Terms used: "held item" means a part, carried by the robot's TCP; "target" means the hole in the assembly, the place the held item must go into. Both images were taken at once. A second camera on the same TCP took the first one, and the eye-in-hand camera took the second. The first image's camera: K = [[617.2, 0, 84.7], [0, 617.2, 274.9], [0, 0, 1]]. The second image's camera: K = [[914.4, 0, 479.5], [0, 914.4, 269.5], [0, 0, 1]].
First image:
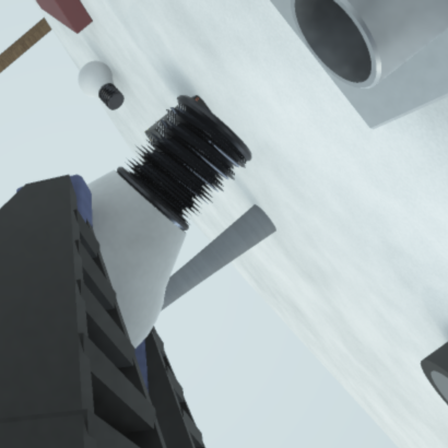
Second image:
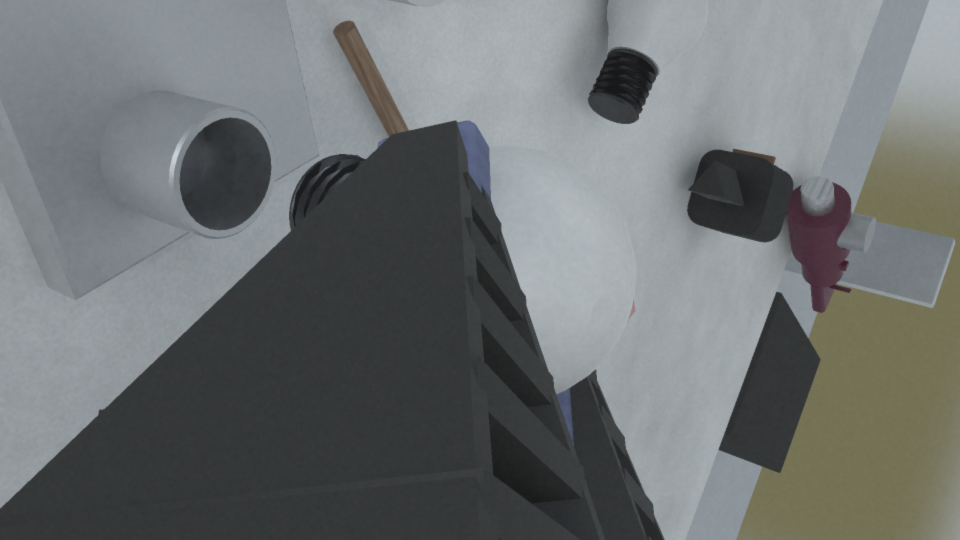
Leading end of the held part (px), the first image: [217, 125]
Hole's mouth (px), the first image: [331, 37]
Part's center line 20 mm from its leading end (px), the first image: [122, 232]
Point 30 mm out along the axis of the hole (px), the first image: [158, 175]
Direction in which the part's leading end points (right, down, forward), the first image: [0.65, -0.74, -0.18]
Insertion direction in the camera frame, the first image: [0.78, -0.61, -0.10]
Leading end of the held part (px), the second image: [335, 208]
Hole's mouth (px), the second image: [227, 174]
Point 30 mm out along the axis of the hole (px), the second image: [399, 226]
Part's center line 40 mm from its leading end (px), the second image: [583, 304]
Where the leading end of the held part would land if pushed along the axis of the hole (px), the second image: [230, 176]
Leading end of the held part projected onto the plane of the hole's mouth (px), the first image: [331, 34]
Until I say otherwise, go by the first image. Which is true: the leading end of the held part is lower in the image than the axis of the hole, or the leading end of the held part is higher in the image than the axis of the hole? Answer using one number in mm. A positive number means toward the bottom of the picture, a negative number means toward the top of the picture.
-0.3
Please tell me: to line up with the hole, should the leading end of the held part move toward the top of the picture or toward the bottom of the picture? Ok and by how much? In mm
Down, 0.3 mm
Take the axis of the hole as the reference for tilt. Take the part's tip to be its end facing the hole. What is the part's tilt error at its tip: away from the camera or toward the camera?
The tip is off by 4° toward the camera.
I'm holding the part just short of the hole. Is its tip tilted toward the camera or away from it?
Toward the camera.
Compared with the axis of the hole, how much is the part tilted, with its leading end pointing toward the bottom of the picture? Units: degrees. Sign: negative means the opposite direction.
-11
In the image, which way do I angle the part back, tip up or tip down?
Tip down
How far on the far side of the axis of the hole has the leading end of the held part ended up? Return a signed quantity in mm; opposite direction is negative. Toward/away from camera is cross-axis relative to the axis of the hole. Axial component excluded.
-0.4
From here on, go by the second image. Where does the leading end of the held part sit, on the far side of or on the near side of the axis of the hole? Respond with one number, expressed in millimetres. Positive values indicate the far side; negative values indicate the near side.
0.5
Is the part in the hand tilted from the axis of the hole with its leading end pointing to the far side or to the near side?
Far side
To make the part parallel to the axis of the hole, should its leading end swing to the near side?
Yes
